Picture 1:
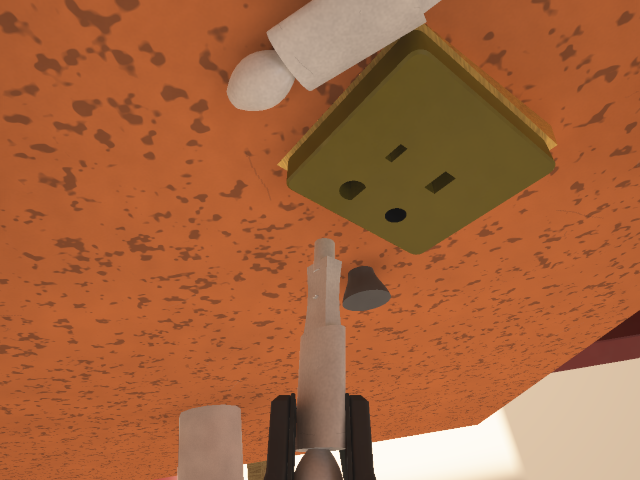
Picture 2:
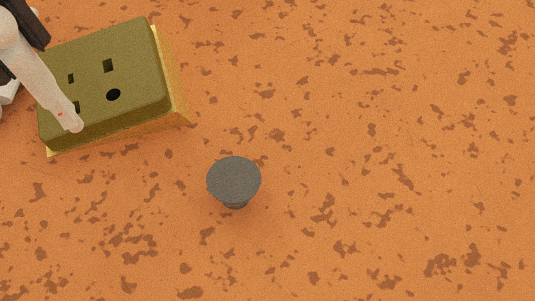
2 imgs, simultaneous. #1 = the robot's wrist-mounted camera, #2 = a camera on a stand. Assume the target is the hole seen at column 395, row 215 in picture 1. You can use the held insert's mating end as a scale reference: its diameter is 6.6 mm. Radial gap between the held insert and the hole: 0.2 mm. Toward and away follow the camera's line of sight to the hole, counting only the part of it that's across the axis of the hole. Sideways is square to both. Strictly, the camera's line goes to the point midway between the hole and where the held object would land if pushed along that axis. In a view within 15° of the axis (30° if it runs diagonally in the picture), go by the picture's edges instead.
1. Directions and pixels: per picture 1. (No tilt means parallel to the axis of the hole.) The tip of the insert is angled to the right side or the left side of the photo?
It is angled to the right side.
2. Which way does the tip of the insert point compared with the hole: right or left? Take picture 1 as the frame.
Right
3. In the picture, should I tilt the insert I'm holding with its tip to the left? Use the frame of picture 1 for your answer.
Yes
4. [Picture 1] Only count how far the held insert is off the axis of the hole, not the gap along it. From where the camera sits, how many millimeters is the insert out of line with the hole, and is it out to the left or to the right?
23 mm, to the left
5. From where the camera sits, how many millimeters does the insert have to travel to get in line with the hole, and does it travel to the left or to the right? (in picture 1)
23 mm, to the right
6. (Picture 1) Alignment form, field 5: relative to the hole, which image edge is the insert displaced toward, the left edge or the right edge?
Left edge
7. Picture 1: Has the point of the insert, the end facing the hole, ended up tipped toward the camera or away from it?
Toward the camera
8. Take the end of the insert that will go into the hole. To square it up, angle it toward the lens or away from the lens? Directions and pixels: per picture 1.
Away from the lens
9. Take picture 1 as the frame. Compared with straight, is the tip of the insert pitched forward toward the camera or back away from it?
The tip is pitched forward toward the camera.
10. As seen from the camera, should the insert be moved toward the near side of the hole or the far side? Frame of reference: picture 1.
near
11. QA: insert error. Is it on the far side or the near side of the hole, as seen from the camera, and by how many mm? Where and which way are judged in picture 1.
Far side, 2 mm
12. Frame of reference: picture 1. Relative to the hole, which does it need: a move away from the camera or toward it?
toward
